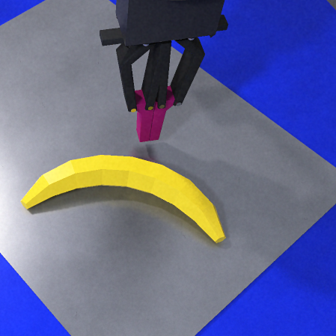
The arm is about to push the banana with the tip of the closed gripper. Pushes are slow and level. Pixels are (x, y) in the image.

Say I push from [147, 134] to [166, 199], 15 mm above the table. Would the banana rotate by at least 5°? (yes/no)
yes

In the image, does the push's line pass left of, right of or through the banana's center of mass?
Right of it

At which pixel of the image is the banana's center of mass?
[127, 183]
